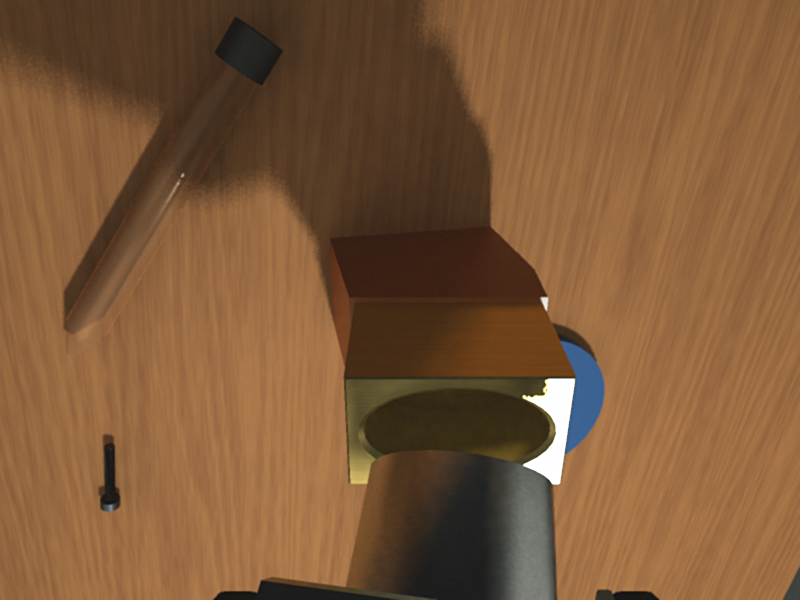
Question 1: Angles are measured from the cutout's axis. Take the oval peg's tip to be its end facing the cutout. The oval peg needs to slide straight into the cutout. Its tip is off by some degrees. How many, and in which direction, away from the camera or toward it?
15 degrees, toward the camera.

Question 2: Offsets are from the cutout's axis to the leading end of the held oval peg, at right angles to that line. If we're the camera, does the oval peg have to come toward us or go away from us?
toward us

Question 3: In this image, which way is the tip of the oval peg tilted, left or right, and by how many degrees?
Right, 11 degrees

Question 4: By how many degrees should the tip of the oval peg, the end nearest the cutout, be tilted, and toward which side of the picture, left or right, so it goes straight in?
11° to the left

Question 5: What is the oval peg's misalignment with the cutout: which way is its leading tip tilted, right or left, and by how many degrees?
Right, 11 degrees
